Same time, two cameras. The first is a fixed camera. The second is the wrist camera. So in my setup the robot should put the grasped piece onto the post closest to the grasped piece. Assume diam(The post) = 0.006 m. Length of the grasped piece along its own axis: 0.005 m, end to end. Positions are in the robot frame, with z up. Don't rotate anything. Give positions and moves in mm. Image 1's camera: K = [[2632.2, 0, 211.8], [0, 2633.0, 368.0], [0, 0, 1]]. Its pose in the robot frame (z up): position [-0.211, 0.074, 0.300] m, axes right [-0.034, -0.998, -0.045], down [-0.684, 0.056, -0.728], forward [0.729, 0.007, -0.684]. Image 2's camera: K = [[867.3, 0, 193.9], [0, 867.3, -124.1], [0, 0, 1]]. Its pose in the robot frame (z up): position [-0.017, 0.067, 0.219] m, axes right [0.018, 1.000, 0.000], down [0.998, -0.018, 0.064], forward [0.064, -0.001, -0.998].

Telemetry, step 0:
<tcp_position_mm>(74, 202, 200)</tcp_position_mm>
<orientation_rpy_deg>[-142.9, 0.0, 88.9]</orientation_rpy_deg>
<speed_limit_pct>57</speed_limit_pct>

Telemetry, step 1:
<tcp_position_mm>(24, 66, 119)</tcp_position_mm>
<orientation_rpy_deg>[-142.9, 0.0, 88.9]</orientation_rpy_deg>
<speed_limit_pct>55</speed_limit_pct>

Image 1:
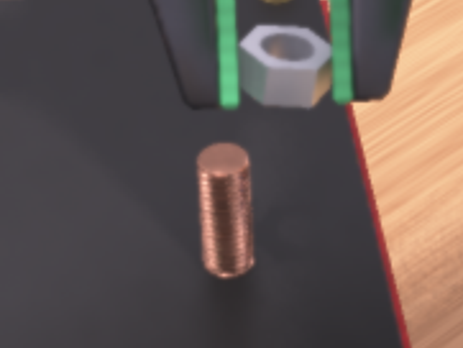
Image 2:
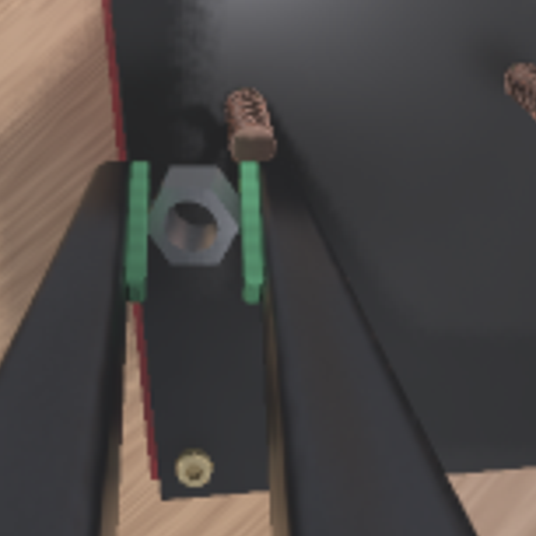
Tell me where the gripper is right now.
(24, 66, 119)
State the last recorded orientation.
[-142.9, 0.0, 88.9]
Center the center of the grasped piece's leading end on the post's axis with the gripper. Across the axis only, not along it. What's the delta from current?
(-4, 7, 0)
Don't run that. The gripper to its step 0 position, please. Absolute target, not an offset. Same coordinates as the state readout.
(74, 202, 200)
